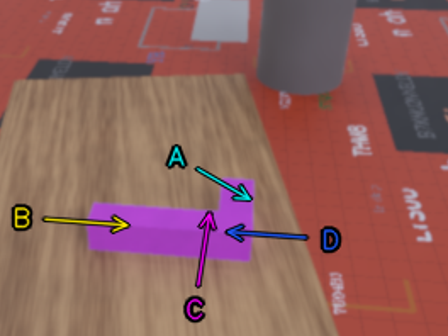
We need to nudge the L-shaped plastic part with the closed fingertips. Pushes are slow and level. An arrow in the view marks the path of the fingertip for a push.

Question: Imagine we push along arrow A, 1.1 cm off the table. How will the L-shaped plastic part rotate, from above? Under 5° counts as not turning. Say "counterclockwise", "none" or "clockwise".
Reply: clockwise
